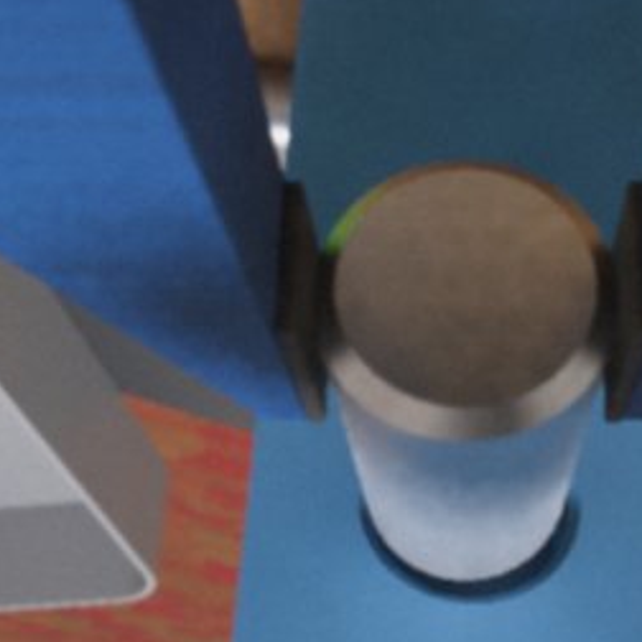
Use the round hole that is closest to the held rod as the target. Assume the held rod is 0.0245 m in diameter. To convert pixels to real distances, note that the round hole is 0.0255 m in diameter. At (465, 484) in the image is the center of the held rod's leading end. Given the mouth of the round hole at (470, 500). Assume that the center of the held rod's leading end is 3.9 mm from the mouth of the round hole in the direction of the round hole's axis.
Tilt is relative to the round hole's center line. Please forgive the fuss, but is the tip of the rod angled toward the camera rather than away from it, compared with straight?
No
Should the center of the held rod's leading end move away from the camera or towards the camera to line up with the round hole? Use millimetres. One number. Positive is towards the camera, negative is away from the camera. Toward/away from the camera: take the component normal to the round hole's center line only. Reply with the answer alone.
0
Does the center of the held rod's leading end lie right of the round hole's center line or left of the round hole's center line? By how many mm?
1 mm left
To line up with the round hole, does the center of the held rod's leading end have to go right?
yes
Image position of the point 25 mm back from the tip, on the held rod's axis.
(465, 423)
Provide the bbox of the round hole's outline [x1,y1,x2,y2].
[370, 416, 569, 592]
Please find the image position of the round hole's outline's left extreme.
(371, 482)
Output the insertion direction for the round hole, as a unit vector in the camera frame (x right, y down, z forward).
[-0.09, 0.59, 0.80]
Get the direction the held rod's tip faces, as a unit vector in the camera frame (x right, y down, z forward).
[0.00, 0.36, 0.93]
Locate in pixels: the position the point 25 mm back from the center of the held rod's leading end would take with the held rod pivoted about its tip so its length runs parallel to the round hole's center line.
(484, 369)
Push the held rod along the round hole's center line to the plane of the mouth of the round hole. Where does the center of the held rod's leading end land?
(462, 499)
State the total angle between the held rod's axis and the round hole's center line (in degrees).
16
